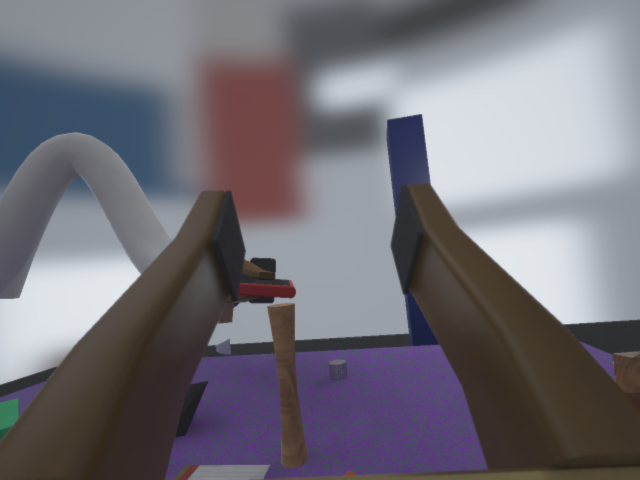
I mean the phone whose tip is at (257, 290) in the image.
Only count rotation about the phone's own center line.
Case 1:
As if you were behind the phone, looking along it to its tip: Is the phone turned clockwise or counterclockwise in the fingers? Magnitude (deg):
0.0 degrees

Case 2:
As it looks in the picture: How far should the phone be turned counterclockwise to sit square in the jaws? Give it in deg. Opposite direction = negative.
0.0
